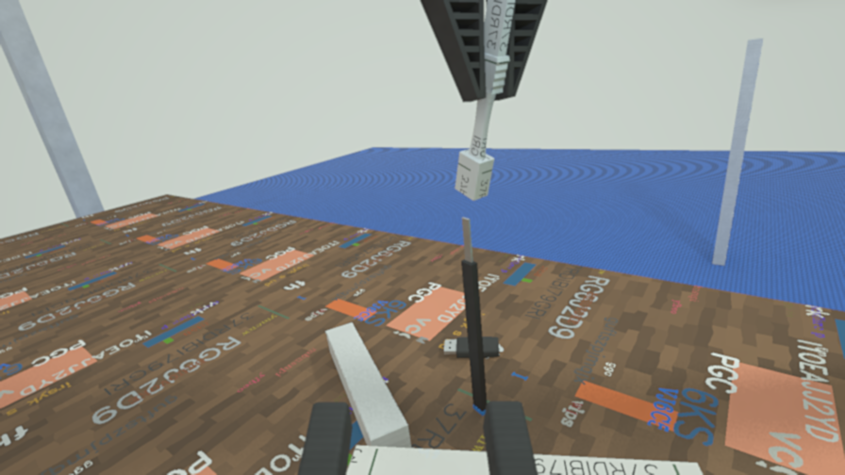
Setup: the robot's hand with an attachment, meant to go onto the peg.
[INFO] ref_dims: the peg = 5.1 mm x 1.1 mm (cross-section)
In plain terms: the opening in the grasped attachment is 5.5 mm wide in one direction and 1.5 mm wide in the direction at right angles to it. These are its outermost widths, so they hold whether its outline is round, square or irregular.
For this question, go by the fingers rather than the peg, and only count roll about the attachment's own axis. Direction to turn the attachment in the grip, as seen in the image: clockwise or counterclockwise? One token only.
clockwise
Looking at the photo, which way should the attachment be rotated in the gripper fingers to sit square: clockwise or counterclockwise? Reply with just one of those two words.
clockwise
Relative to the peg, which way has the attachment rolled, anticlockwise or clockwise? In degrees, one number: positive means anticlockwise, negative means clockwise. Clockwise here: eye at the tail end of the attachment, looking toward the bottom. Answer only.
+2
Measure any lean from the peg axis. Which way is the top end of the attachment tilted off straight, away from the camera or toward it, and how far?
Toward the camera, 15 degrees
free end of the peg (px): (465, 218)
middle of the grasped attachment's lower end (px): (471, 192)
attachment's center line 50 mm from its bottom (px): (487, 88)
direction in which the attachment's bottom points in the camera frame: [-0.06, 0.80, 0.60]
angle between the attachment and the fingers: 25°
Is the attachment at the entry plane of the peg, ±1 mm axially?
no
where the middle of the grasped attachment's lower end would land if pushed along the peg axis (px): (472, 218)
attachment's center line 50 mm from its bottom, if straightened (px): (463, 84)
